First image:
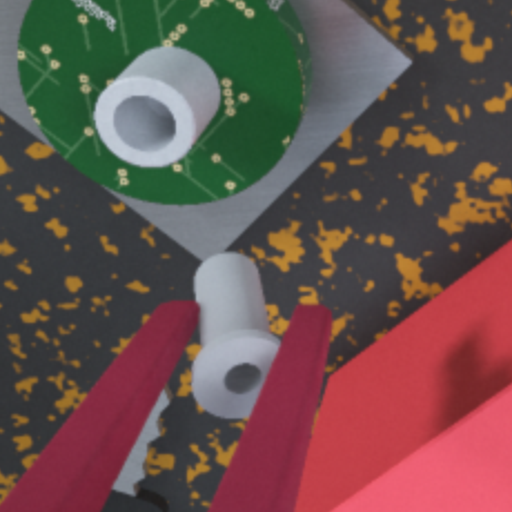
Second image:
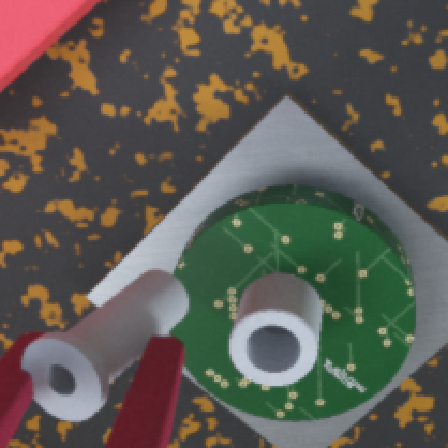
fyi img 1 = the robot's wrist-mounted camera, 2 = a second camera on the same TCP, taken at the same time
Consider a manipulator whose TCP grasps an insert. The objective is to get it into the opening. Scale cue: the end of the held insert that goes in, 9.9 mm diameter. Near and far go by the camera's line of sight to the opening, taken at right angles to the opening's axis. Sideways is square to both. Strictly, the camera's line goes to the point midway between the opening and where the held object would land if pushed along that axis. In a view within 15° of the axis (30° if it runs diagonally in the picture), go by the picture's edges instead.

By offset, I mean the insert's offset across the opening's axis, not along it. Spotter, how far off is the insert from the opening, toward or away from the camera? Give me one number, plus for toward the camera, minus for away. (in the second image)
+14 mm
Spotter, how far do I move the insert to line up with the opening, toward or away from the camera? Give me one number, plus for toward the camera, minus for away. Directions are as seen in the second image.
-14 mm
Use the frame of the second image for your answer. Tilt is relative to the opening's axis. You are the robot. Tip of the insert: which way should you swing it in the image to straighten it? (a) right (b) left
b
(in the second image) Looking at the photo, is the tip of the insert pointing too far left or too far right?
It's pointing too far right.
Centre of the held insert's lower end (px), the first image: [226, 279]
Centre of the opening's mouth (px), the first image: [144, 123]
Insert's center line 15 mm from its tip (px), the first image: [235, 331]
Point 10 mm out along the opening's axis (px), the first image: [122, 149]
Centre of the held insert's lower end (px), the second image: [162, 296]
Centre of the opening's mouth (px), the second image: [273, 349]
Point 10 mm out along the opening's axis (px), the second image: [267, 378]
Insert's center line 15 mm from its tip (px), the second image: [109, 340]
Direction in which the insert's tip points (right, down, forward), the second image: [0.33, -0.32, 0.89]
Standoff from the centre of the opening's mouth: 16 mm
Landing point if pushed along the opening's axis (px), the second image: [181, 252]
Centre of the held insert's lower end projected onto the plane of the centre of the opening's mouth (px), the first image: [252, 228]
